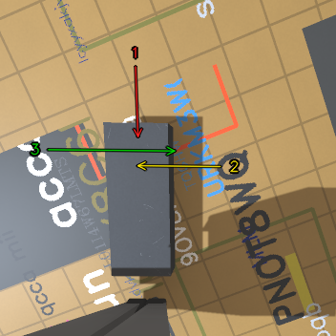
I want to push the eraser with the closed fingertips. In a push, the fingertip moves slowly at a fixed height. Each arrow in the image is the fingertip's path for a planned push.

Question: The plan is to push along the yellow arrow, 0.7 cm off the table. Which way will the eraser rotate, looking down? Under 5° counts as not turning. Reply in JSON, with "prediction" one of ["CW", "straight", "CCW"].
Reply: {"prediction": "CCW"}
